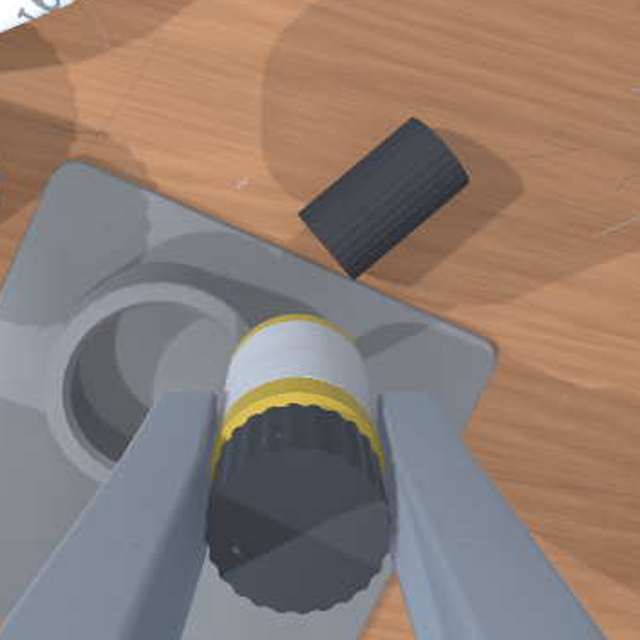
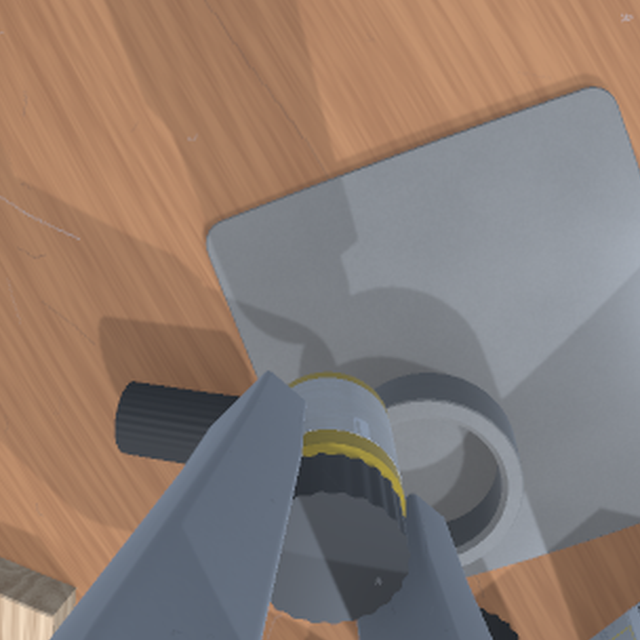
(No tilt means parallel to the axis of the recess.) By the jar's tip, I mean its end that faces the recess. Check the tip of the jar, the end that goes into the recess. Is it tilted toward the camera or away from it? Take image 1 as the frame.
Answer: Toward the camera
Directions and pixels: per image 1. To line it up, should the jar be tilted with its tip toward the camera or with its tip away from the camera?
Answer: Tilt it 3° with its tip away from the camera.
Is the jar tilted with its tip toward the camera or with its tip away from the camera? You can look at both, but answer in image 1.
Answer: It's tilted 3° with its tip toward the camera.
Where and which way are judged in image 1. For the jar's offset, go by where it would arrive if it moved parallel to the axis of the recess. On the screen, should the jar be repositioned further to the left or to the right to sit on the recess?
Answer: It should be repositioned further to the left.
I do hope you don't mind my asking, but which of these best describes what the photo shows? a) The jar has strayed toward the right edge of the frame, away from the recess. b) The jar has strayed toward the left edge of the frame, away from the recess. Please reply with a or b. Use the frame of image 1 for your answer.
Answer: a
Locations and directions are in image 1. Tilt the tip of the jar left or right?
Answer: Left
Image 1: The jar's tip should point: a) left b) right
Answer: a
